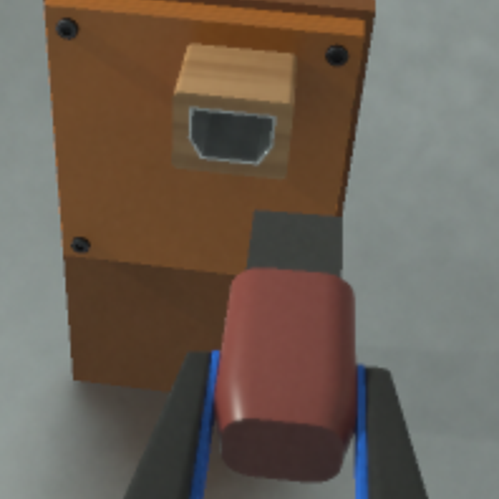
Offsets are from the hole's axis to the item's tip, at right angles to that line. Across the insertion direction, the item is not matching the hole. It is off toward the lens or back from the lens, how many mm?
Back from the lens, 3 mm.
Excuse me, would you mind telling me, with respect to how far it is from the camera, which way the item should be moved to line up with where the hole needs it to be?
Nearer the camera
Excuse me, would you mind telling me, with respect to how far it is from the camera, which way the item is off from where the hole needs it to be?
Too far from the camera
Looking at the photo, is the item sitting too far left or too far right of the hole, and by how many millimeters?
Too far right, 15 mm
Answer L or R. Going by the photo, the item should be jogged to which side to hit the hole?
L
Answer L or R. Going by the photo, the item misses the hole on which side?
R
